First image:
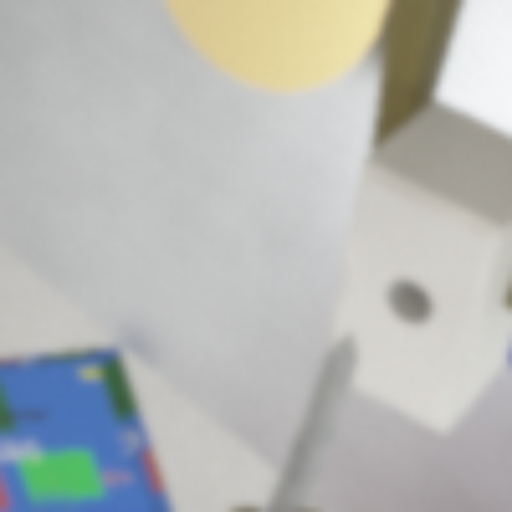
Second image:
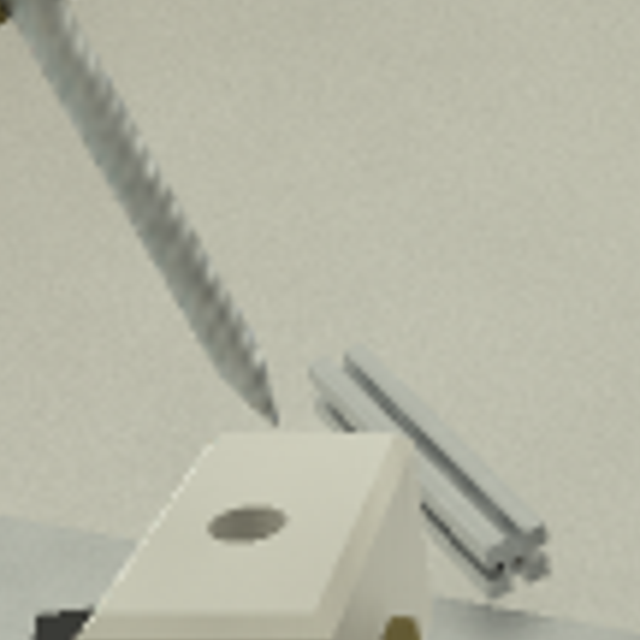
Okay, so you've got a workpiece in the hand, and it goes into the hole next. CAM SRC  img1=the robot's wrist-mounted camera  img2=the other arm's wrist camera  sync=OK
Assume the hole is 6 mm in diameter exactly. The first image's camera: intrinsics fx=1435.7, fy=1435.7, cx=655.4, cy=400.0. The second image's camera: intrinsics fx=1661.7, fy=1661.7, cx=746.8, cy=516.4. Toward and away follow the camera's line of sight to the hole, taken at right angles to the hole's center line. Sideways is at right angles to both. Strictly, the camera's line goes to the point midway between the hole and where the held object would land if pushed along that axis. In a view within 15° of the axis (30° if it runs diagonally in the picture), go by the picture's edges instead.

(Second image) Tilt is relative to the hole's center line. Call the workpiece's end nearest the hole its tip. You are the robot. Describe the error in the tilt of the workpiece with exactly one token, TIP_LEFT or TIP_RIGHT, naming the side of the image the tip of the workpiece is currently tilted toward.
TIP_RIGHT

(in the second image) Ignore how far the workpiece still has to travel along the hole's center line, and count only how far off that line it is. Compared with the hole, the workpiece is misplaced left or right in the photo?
Right
